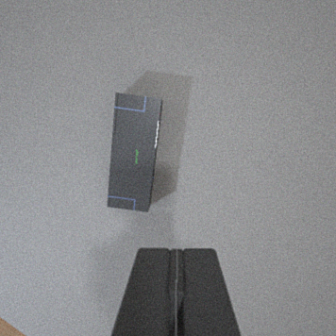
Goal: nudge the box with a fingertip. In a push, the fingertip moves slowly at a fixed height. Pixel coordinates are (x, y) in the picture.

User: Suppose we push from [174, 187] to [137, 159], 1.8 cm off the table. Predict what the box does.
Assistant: It slides, and turns clockwise by about 15° (seen from above).
